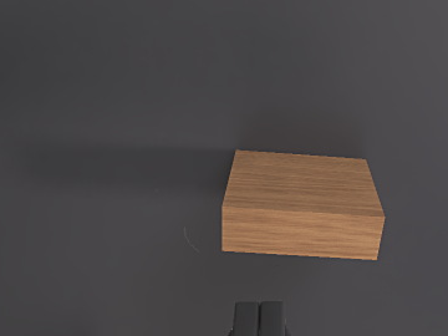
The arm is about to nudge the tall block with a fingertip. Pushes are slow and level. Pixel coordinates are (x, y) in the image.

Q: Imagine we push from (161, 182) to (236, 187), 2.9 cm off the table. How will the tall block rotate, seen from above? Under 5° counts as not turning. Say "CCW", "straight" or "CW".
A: straight
